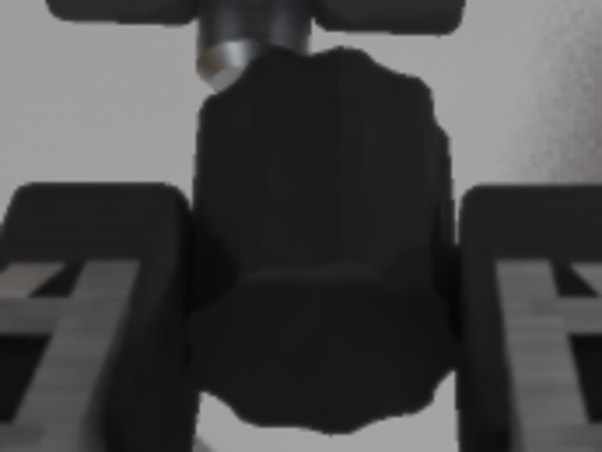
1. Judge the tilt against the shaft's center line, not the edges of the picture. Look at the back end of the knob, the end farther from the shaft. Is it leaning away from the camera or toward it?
Toward it

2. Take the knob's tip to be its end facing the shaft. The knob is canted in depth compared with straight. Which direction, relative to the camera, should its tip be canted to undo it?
Toward the camera

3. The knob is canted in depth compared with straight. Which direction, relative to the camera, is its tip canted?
Away from the camera

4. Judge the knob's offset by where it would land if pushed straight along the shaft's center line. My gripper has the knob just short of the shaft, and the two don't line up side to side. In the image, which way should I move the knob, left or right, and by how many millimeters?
Left, 4 mm

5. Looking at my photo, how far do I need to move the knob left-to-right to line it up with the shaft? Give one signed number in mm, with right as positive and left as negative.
-4 mm

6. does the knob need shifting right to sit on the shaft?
no
